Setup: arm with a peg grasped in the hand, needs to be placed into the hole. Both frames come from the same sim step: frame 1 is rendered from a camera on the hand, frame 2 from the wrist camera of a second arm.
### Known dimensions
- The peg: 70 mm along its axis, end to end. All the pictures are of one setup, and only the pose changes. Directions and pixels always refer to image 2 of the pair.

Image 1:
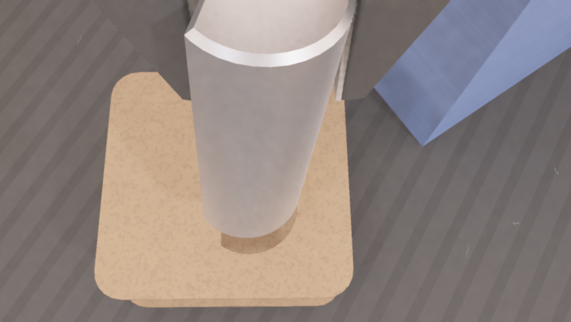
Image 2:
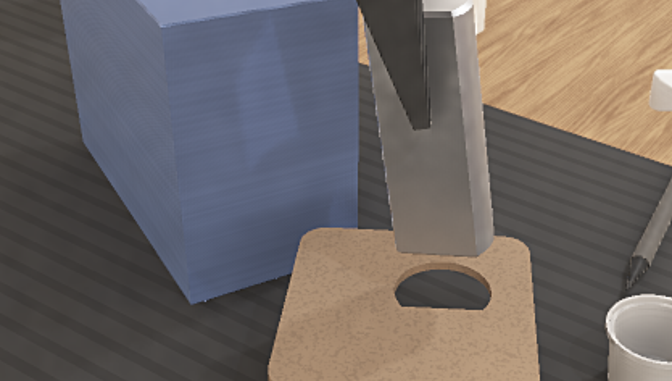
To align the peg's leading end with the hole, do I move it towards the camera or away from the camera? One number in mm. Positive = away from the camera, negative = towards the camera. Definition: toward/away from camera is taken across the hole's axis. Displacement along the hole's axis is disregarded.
0
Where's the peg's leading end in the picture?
(445, 242)
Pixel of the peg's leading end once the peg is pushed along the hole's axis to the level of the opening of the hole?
(442, 290)

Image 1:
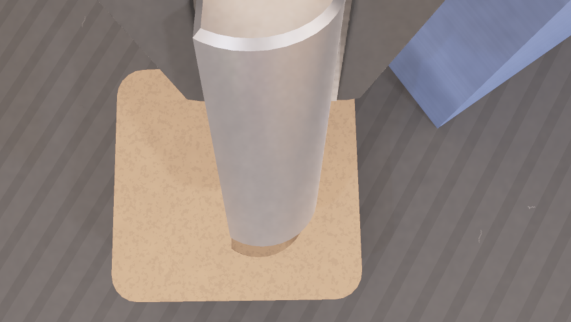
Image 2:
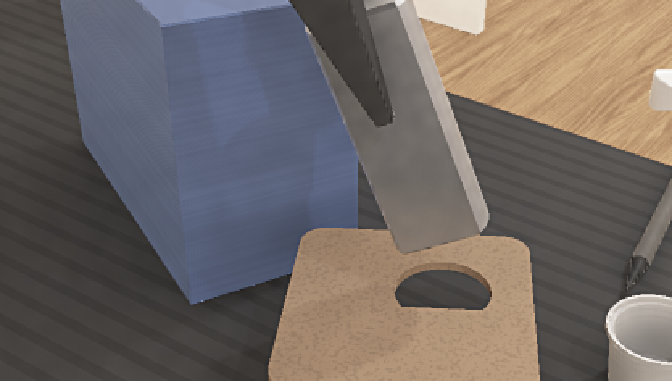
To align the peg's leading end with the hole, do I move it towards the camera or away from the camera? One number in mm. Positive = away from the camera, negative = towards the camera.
-3
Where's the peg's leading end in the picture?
(443, 232)
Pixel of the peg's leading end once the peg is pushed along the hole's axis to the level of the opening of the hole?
(440, 285)
